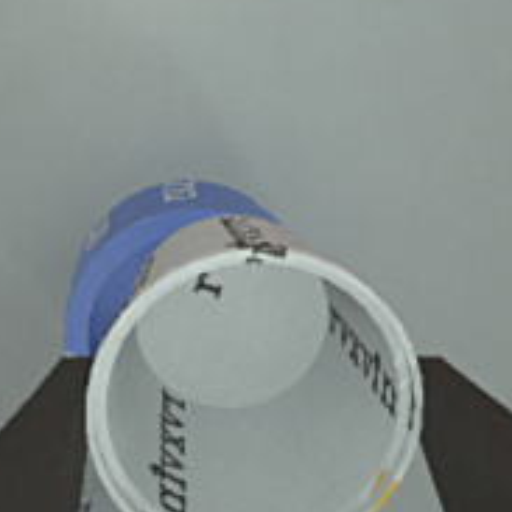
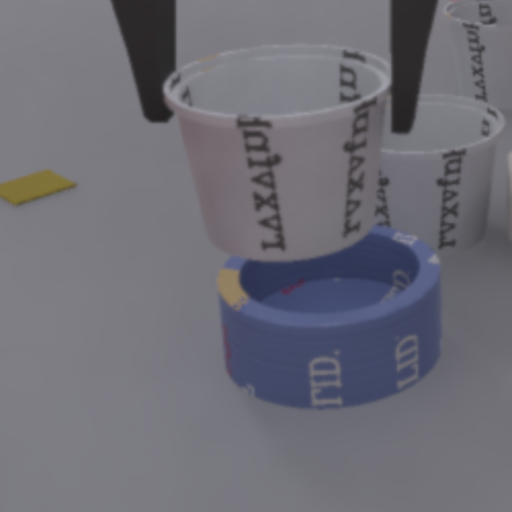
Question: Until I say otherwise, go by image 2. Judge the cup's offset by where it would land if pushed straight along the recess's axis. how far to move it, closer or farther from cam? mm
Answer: farther, 10.0 mm
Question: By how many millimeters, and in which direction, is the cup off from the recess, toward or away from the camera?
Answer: 10.0 mm toward the camera
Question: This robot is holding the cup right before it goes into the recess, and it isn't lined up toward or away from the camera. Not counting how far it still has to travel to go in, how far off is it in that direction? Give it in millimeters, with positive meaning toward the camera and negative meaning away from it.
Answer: +10.0 mm
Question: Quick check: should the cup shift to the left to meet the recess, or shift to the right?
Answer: It should shift to the right.
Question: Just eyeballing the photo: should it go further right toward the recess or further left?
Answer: It should go further right.
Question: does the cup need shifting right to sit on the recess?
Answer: yes
